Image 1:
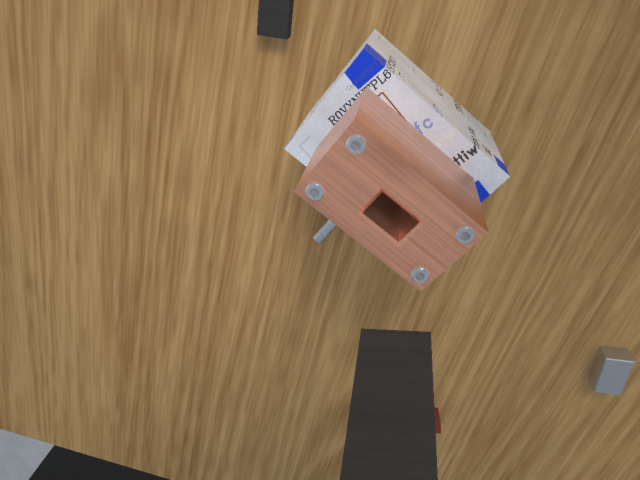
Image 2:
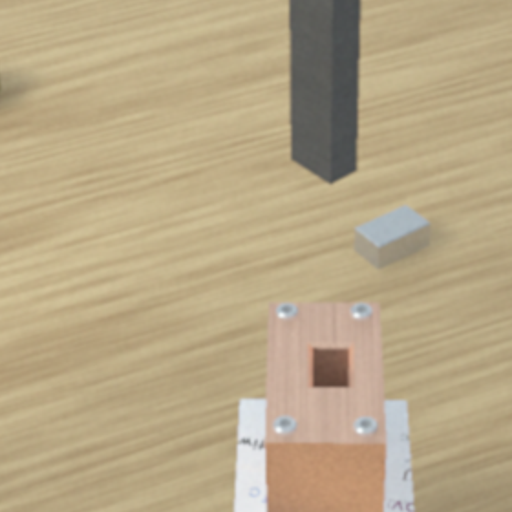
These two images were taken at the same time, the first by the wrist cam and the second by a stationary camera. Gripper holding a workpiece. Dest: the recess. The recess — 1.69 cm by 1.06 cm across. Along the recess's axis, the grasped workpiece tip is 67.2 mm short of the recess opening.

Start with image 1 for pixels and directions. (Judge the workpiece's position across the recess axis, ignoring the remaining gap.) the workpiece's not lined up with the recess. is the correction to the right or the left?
to the left

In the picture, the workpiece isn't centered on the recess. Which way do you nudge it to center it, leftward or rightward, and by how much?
Leftward, 3.6 mm

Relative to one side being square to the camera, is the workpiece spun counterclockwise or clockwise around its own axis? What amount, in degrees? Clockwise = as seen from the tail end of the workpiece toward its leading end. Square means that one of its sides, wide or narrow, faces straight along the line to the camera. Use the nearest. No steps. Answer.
counterclockwise, 2°

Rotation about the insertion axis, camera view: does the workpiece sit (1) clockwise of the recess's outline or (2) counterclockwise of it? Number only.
2
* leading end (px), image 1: [395, 345]
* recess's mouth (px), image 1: [390, 219]
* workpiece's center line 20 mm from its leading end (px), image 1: [392, 412]
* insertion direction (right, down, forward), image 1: [0.16, -0.47, 0.87]
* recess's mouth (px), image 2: [331, 364]
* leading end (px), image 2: [323, 165]
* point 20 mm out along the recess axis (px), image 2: [331, 311]
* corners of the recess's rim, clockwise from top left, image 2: [312, 344], [349, 344], [350, 384], [312, 384]
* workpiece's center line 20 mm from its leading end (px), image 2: [324, 100]
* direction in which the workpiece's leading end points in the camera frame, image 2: [0.07, 0.77, 0.64]
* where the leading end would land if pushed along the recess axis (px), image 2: [322, 358]
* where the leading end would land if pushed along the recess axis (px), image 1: [401, 218]
